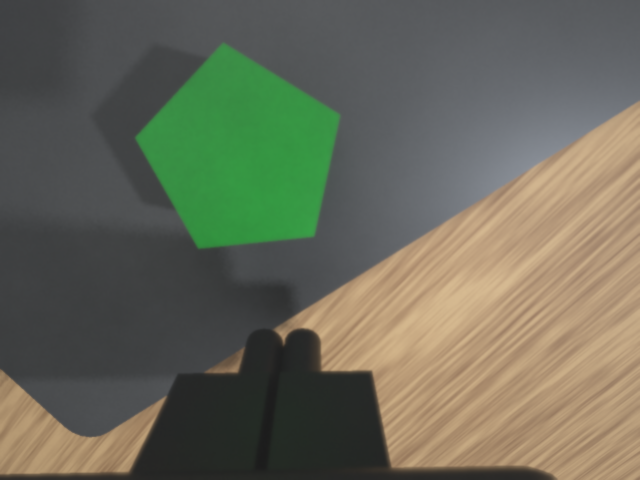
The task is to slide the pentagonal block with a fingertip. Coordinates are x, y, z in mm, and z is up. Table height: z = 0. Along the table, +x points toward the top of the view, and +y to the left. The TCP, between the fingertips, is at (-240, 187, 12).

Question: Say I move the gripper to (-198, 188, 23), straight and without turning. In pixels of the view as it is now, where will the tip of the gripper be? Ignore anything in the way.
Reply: (270, 210)

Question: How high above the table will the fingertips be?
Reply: 23 mm

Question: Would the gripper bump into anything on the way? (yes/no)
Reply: yes

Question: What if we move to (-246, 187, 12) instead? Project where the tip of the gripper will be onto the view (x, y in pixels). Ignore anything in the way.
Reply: (285, 368)
